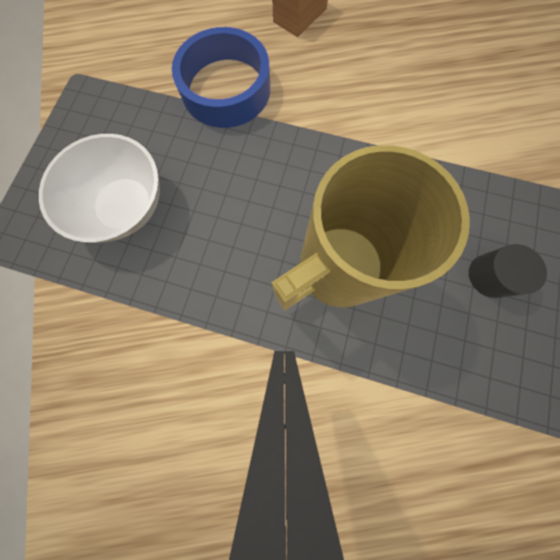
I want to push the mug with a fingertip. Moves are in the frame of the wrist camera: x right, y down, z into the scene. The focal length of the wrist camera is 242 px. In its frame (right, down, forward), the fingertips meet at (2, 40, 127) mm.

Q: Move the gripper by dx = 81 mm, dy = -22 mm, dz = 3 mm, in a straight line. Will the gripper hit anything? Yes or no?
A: No

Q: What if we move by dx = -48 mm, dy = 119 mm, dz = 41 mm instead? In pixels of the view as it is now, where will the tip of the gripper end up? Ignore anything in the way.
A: (213, 509)

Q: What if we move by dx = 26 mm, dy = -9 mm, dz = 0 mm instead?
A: (334, 338)
